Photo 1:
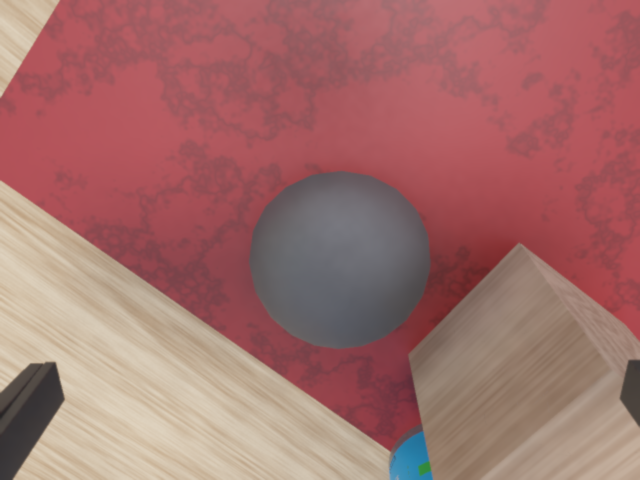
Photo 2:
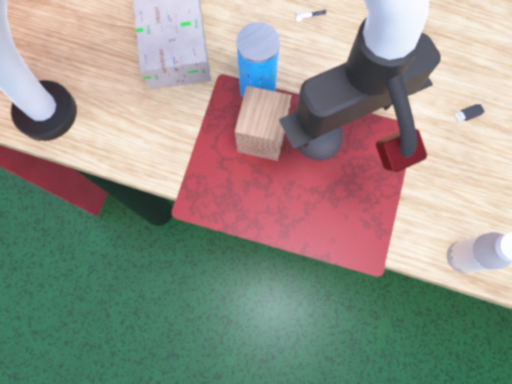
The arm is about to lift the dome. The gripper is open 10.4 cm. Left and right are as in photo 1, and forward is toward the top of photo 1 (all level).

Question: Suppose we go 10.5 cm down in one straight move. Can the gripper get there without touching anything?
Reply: Yes.
